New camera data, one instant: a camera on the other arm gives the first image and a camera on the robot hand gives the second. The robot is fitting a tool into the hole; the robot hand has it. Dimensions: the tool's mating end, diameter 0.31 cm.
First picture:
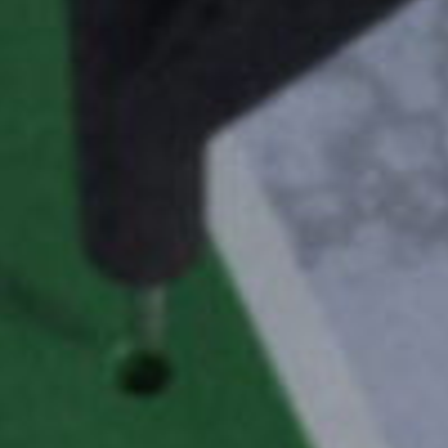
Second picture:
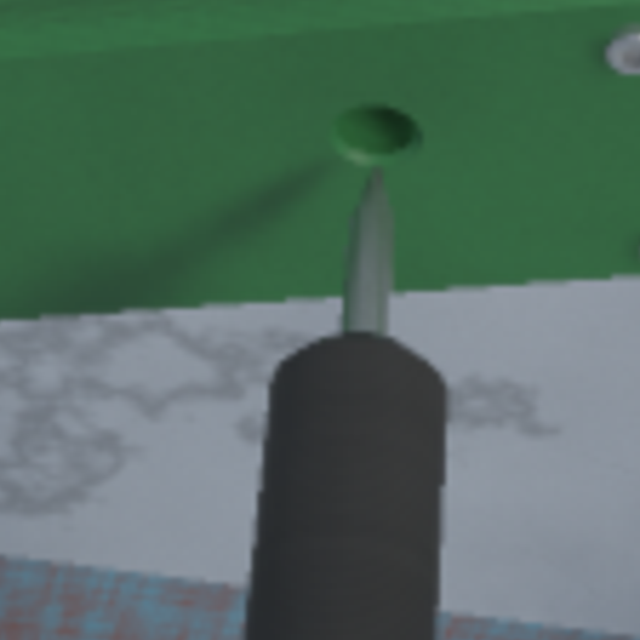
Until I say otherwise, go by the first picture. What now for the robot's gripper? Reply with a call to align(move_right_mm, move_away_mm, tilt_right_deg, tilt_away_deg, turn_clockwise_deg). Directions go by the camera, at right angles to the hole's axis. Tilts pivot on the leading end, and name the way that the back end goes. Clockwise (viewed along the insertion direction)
align(-0.4, 0.2, 0, 0, 0)
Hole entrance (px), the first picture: (141, 369)
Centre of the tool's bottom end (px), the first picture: (144, 352)
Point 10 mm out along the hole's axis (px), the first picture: (140, 308)
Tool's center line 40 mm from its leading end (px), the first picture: (139, 63)
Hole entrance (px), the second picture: (375, 136)
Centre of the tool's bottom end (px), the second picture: (376, 168)
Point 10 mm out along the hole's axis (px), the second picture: (366, 251)
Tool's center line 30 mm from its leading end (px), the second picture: (346, 556)
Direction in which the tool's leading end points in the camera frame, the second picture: [0.04, -0.75, 0.66]
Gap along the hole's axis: 3 mm
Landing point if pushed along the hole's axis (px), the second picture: (378, 133)
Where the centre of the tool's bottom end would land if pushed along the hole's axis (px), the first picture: (144, 371)

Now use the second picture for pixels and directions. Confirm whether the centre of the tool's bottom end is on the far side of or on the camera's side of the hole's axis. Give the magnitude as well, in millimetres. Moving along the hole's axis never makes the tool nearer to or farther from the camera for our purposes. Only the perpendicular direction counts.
0 mm
